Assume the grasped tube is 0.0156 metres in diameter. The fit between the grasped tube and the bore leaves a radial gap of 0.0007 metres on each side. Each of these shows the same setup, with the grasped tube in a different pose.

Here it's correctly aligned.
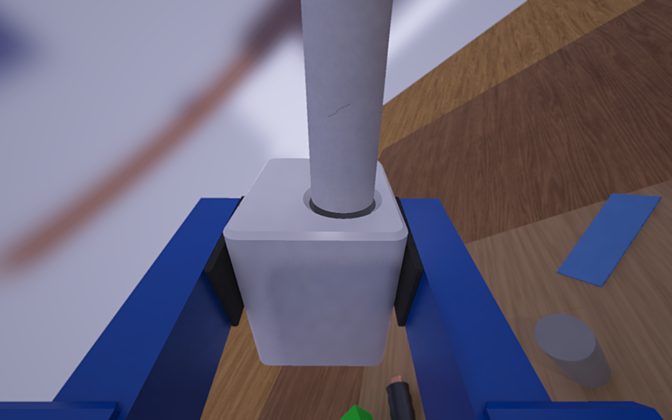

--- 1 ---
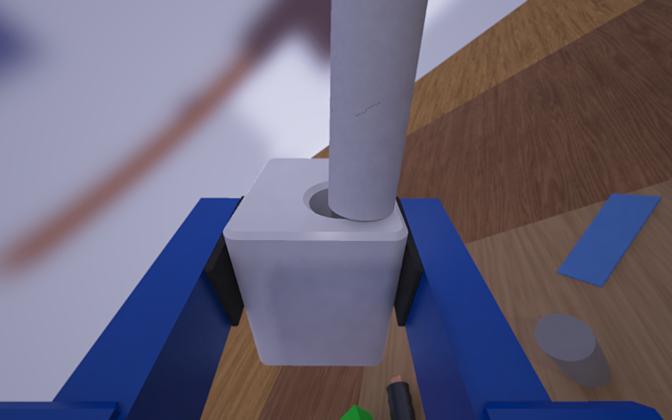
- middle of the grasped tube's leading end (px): [361, 203]
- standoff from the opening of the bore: 1 mm

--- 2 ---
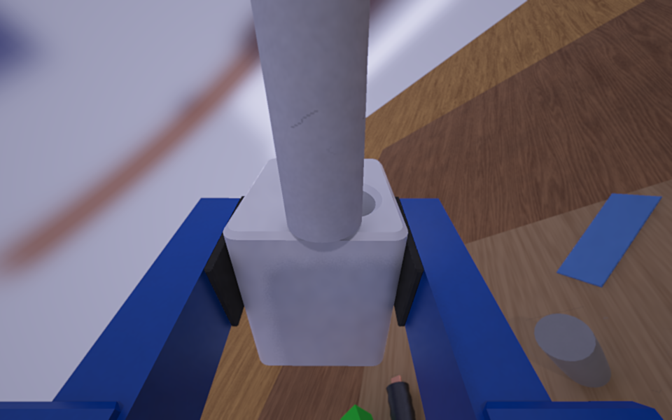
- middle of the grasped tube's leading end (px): [324, 218]
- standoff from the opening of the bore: 1 mm

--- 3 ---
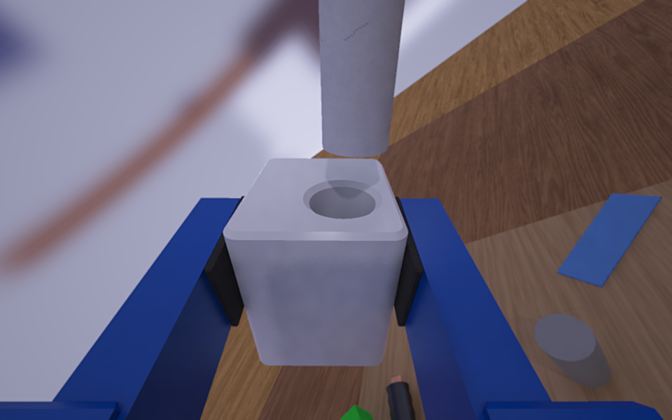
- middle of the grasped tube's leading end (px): [354, 145]
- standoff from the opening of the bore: 12 mm

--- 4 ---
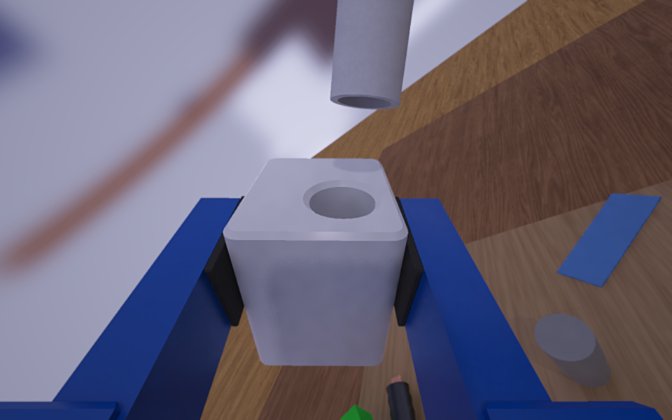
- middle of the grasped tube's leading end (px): [364, 102]
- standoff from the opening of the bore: 21 mm

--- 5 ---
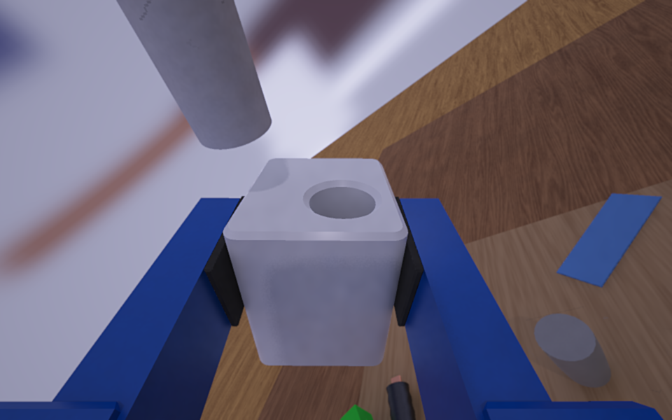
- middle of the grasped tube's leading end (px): [235, 127]
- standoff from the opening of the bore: 17 mm

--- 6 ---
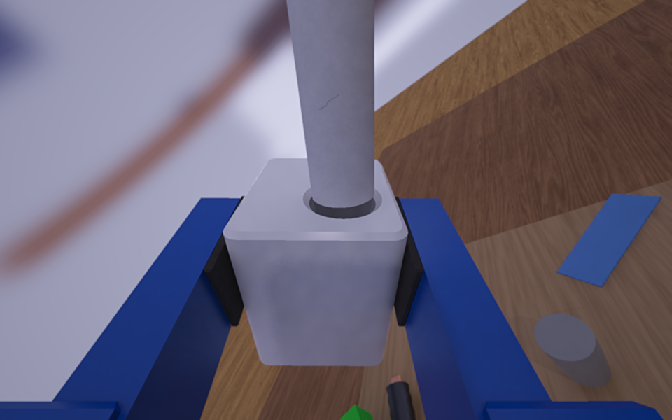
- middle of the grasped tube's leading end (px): [343, 193]
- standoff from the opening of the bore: 1 mm
